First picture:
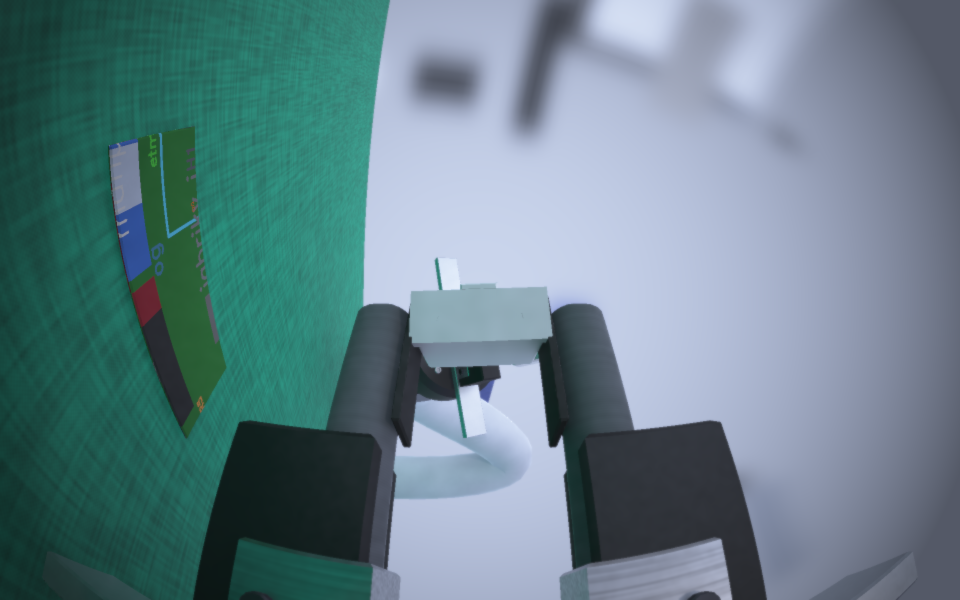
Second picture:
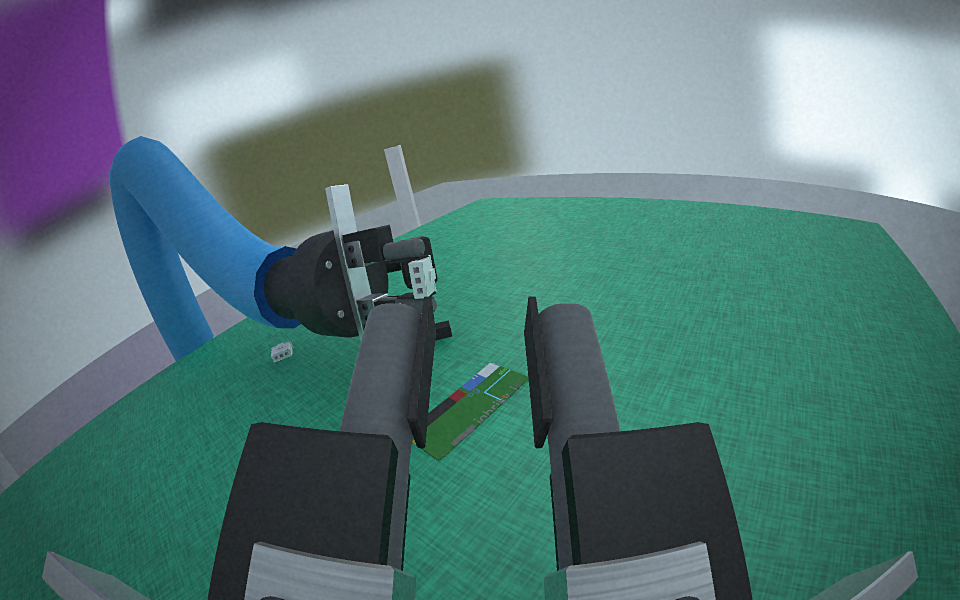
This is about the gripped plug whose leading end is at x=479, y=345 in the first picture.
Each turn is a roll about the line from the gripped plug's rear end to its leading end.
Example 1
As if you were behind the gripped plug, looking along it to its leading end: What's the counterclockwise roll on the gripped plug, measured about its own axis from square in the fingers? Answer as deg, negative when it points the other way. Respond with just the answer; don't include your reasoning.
2.1

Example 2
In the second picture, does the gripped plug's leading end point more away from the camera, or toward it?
toward
